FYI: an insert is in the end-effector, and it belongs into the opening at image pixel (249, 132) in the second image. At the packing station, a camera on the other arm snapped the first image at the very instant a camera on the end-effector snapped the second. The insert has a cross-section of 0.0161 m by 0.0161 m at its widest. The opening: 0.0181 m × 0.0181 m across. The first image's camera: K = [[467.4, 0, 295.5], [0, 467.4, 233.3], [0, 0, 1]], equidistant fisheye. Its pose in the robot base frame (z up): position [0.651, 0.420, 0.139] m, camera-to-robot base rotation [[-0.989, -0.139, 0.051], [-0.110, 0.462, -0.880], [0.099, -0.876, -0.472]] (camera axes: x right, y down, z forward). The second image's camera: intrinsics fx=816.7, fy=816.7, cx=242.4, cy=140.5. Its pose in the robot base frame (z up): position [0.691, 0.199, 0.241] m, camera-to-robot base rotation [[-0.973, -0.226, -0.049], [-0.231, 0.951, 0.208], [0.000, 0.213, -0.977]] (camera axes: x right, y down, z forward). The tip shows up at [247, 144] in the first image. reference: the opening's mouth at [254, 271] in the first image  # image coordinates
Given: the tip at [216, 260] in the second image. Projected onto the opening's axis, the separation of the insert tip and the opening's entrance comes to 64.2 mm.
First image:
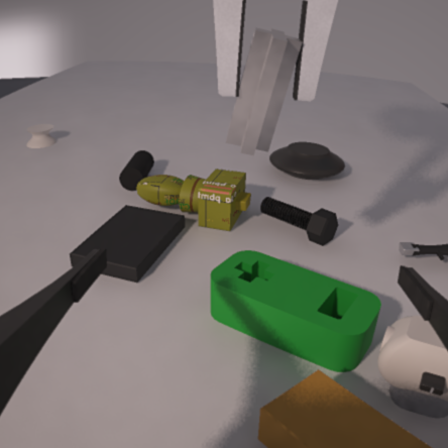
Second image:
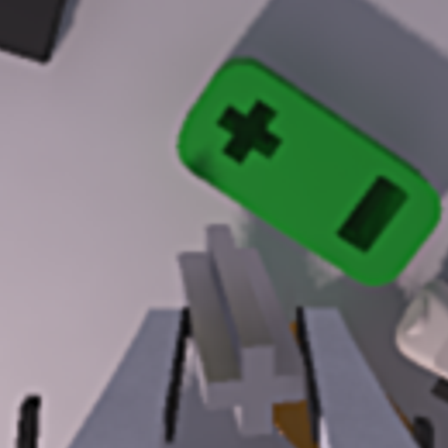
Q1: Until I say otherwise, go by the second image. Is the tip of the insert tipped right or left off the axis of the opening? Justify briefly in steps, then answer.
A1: Tip at [216, 260]
30 mm back along its center line: [242, 344]
If it were straight, that would be at [210, 325]
The difference has a component of 32.0 px right
At about 6.0 px/mm, that's 32.0 / 6.0 = 5.3 mm
Its tail end leans asin(5.3 / 30) = 10° that way, so its tip points left
=> Left

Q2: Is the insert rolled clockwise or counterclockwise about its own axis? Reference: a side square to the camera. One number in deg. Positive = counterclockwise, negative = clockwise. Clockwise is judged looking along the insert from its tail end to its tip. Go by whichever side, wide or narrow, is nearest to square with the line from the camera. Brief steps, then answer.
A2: Across its tip, its midline runs from [176, 263] to [255, 257]
Square to the camera, that would run from [178, 273] to [254, 248]
So it's rolled about 16° clockwise
=> -16

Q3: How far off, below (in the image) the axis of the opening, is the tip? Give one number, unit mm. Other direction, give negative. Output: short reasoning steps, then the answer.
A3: Tip at [216, 260], opening at [249, 132]
Gap along the axis ≈ 64.2 mm
Pushed straight in, it lands at [223, 178]
Its miss has a component of 46.3 px down in the image
Scale that way ≈ 3.52 px/mm
Offset = 46.3 / 3.52 = 13.2 mm
=> 13.2

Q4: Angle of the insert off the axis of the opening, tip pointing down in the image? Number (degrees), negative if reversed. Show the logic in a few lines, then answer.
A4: Tip at [216, 260]
30 mm back along its center line: [242, 344]
If it were straight, that would be at [210, 325]
The difference has a component of 21.1 px down in the image
At about 5.56 px/mm, that's 21.1 / 5.56 = 3.8 mm
Its tail end leans asin(3.8 / 30) = 7° that way, so its tip points up in the image
=> -7

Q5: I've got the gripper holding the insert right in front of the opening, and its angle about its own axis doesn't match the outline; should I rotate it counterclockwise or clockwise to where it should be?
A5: Rotate it 34° clockwise.

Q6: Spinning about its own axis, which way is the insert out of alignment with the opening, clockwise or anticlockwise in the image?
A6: It's out anticlockwise.

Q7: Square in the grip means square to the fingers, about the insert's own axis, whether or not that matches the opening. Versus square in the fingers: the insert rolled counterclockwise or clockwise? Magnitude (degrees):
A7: Clockwise, 1°
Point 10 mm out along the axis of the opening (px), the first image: [255, 252]
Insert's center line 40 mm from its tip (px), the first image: [276, 42]
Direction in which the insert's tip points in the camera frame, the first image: [-0.29, 0.79, 0.54]
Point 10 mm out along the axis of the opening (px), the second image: [249, 139]
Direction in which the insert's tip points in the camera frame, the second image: [-0.18, -0.33, 0.93]
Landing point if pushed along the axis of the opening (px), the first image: [239, 287]
